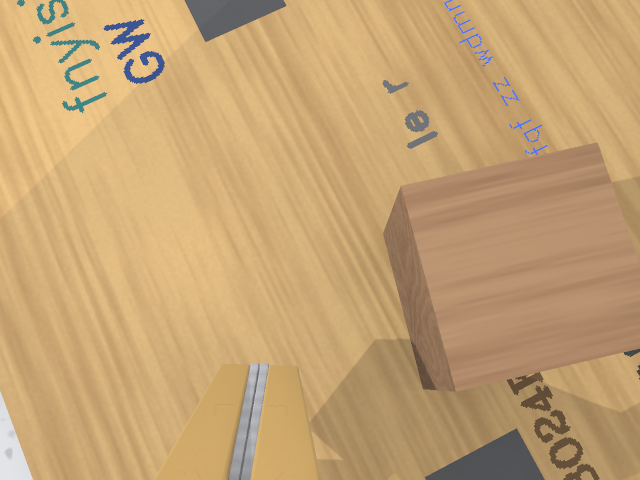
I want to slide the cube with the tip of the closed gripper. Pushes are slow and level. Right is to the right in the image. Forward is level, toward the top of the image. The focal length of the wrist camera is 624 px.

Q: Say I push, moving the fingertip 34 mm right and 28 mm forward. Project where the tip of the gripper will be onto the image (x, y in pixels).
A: (475, 228)

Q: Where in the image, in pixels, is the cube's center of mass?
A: (501, 278)

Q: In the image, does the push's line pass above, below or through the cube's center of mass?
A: Above it

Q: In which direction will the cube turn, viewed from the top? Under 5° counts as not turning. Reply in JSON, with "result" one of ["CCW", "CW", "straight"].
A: {"result": "CW"}

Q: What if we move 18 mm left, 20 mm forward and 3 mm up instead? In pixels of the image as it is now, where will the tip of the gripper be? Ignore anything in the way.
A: (150, 274)

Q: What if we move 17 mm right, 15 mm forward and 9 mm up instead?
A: (375, 302)
